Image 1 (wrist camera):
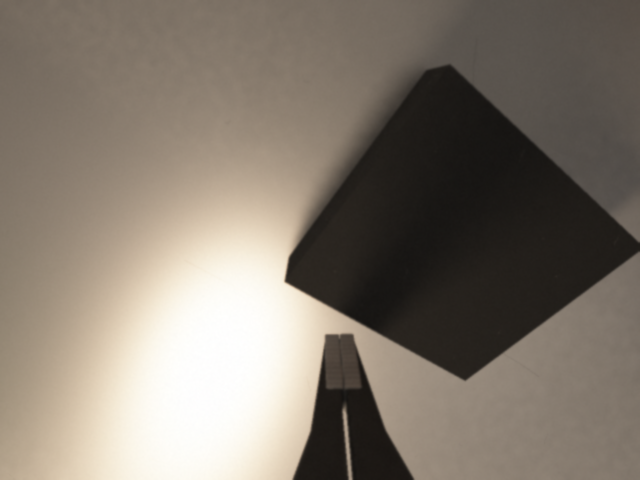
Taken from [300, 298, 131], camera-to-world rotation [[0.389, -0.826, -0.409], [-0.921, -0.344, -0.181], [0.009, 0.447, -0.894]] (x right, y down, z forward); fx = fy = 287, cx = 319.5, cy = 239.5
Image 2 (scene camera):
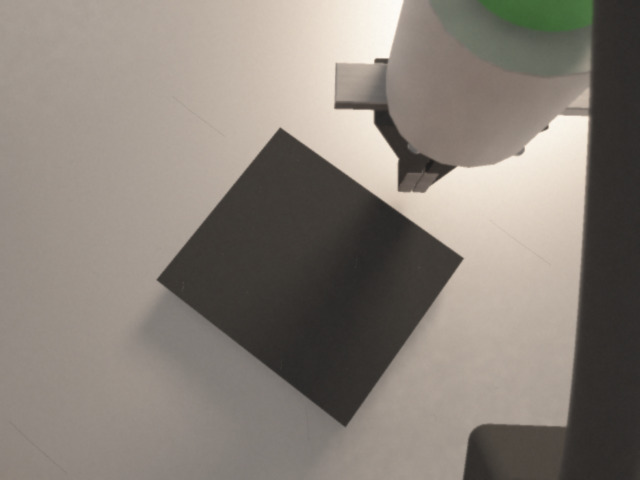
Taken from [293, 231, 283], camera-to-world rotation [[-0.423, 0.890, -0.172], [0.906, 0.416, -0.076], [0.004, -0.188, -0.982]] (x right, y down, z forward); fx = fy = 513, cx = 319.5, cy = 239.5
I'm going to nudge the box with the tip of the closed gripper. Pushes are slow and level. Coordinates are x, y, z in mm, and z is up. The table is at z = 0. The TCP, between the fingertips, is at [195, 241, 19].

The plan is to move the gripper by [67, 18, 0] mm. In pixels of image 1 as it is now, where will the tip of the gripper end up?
[365, 226]

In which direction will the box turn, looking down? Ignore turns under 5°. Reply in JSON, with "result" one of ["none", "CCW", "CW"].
{"result": "CW"}
